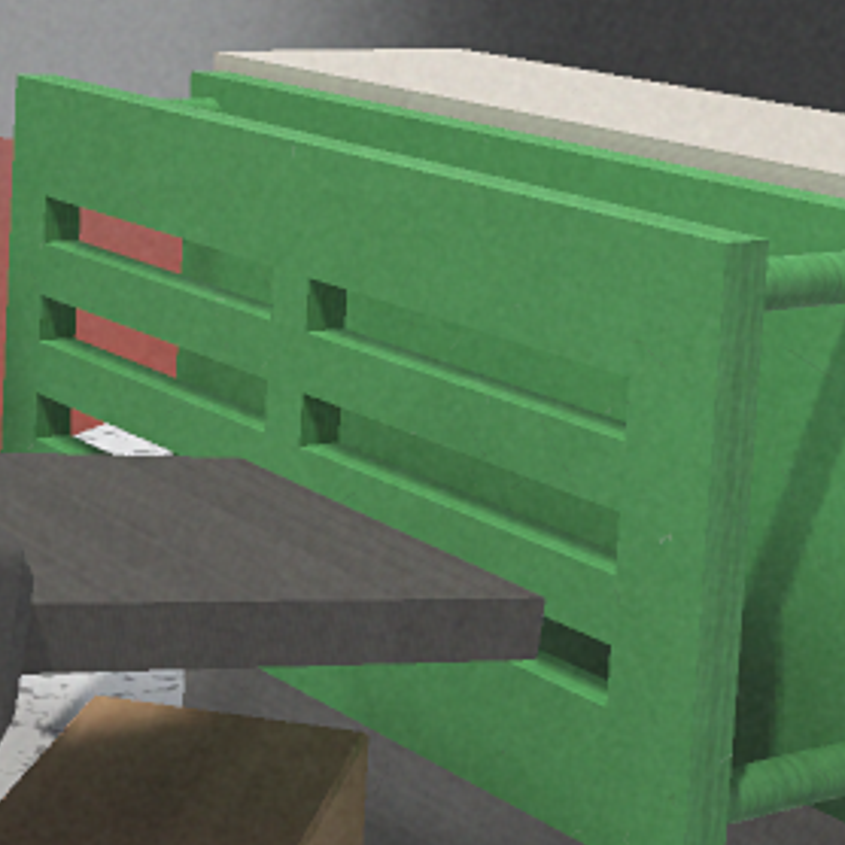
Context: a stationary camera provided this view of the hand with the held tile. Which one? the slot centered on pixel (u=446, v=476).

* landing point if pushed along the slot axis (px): [506, 530]
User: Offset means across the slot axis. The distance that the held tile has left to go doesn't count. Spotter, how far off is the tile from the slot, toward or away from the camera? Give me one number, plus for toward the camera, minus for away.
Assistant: +8.2 mm
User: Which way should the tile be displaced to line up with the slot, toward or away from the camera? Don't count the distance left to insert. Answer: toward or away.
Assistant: away
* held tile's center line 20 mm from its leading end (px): [200, 550]
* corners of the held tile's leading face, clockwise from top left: [243, 457], [547, 597], [538, 659], [235, 510]
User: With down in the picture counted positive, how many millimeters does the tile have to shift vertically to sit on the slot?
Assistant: -6.1 mm
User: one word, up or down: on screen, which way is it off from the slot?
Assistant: down
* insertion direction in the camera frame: [0.83, -0.01, 0.56]
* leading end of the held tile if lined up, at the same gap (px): [319, 493]
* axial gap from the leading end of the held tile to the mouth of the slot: 16.0 mm
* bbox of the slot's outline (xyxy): [299, 392, 619, 575]
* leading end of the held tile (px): [377, 550]
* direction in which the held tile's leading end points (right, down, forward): [0.84, 0.10, 0.53]
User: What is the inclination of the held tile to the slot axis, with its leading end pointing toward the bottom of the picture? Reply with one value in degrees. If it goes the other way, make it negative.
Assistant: +7
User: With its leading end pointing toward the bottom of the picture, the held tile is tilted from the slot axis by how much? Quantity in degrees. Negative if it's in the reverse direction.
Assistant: +7
